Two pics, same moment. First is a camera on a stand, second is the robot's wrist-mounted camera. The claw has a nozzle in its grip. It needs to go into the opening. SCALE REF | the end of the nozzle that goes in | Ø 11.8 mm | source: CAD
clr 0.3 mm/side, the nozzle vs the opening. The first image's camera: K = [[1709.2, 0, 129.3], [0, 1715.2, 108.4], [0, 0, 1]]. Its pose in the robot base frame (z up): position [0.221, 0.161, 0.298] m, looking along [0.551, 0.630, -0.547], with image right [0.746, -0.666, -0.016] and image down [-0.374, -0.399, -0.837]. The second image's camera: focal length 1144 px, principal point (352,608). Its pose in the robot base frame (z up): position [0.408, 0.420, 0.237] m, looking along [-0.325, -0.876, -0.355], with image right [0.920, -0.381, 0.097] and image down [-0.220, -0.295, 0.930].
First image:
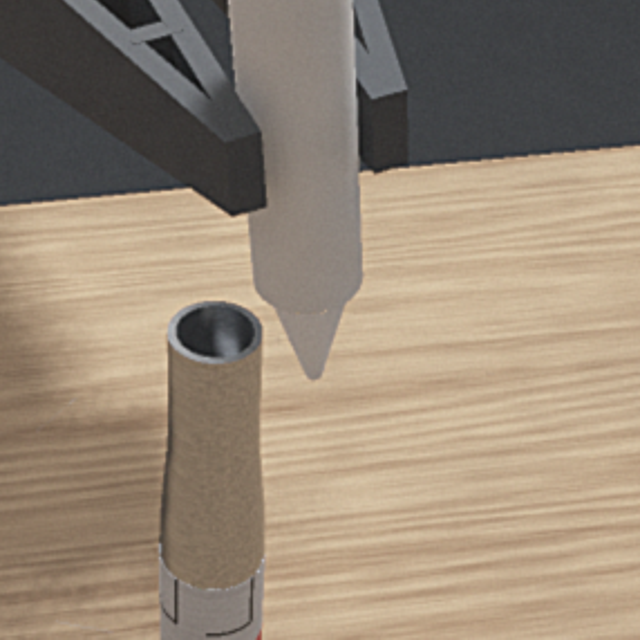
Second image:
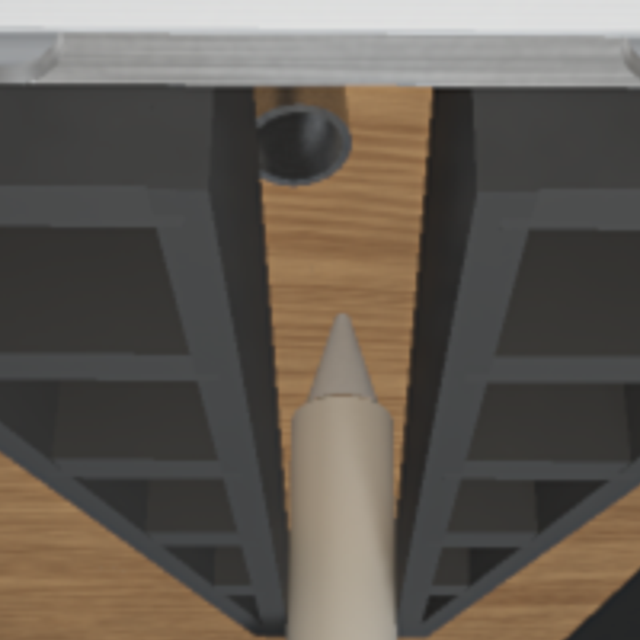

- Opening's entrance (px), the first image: (215,331)
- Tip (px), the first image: (313,374)
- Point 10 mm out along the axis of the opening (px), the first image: (216,280)
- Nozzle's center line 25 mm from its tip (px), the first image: (305,237)
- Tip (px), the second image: (342,318)
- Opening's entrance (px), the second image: (296,147)
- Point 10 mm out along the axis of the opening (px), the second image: (302,207)
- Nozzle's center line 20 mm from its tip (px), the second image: (342,434)
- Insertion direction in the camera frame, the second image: [-0.10, -0.93, 0.35]
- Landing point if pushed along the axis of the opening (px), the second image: (336,262)
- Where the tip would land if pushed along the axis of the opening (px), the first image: (310,428)

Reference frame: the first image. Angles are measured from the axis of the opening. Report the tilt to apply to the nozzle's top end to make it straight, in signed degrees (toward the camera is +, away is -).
-2°

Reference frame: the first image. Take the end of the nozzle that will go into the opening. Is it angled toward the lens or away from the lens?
Away from the lens

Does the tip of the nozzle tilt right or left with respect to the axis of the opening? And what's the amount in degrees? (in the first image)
5° right

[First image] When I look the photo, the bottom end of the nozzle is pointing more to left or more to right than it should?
right

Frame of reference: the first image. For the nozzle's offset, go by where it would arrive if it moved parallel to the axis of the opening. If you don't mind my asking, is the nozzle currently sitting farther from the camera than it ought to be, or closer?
closer

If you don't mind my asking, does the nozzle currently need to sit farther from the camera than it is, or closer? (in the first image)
farther

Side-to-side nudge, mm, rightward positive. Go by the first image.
-14.8 mm

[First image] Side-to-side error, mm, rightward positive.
14.8 mm
